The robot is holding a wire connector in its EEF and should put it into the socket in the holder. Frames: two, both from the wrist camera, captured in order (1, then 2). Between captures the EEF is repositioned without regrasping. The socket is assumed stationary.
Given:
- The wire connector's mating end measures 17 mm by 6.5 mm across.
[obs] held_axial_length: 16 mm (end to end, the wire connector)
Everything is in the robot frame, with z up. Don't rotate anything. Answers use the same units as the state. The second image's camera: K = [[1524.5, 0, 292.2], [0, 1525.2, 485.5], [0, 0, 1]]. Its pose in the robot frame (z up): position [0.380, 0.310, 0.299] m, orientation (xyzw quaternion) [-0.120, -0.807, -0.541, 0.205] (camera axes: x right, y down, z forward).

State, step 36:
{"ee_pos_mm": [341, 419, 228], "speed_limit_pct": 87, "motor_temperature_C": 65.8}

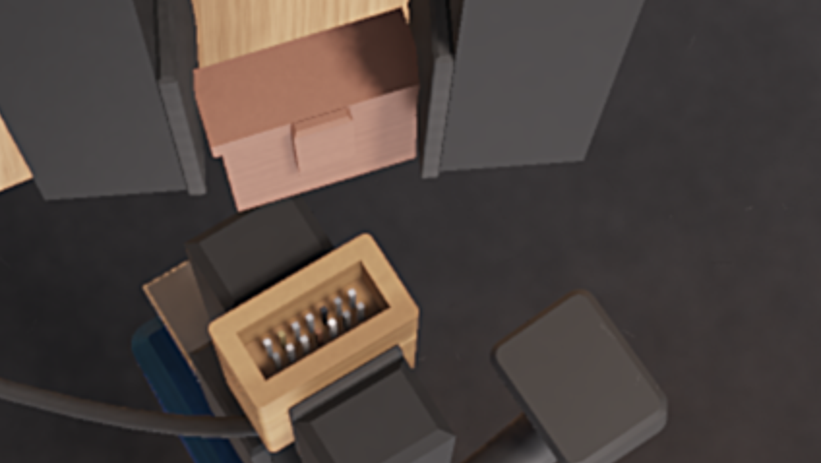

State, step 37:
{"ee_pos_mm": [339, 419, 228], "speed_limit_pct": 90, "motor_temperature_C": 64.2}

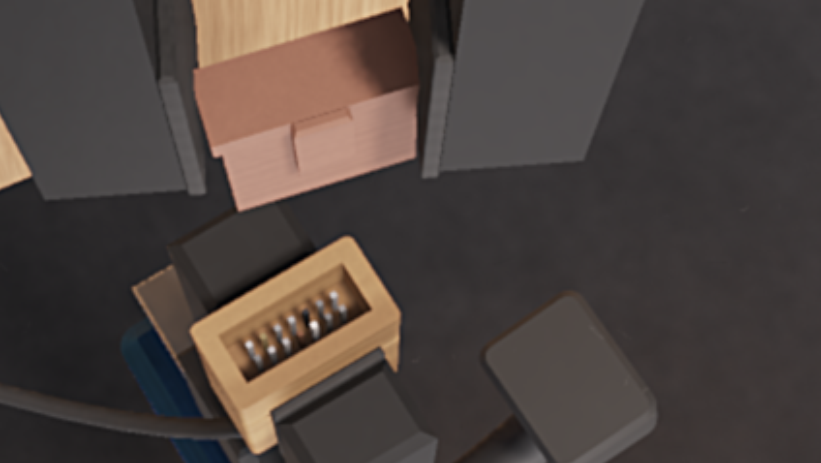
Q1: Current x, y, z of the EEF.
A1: [339, 419, 228]
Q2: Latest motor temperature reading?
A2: 64.2 C
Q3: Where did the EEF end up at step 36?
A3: [341, 419, 228]
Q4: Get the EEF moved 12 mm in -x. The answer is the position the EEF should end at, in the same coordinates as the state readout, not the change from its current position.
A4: [327, 419, 228]
